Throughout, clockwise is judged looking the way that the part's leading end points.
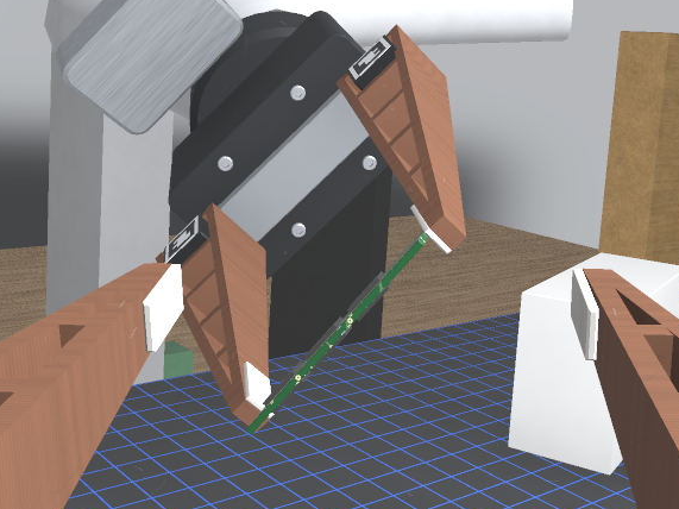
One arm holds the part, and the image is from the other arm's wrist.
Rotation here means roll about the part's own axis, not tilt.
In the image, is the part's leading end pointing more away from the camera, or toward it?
Toward
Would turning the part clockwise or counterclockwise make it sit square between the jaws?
Counterclockwise
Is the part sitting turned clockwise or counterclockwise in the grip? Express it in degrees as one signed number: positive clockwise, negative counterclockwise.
5
